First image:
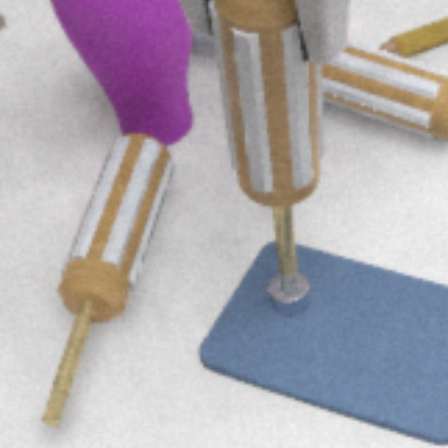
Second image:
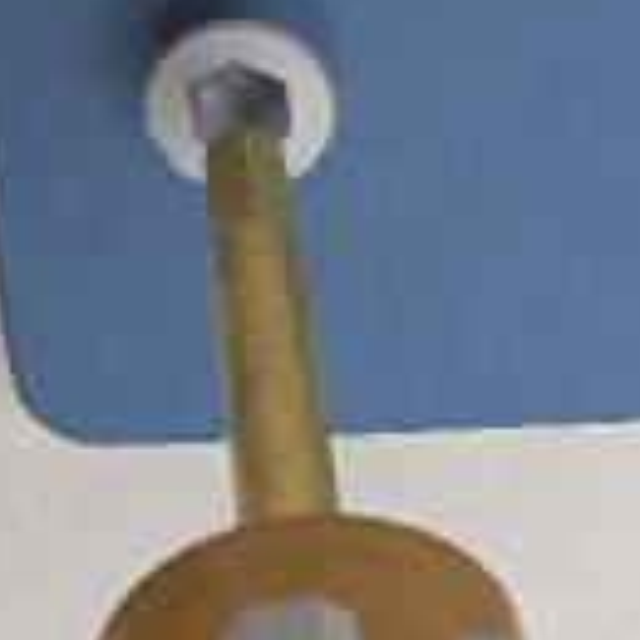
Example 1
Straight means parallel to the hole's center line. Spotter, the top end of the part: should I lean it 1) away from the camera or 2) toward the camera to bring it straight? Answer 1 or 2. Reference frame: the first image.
1
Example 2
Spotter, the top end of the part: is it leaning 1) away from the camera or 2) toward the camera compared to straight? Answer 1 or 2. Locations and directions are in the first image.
2
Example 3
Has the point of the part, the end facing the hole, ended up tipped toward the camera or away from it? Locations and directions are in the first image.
Away from it
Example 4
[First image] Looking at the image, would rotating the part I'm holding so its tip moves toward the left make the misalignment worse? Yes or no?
Yes
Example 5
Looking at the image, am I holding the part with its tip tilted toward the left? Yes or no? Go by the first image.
Yes
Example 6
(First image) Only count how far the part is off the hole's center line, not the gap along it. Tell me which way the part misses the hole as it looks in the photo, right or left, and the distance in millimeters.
Right, 0.8 millimeters
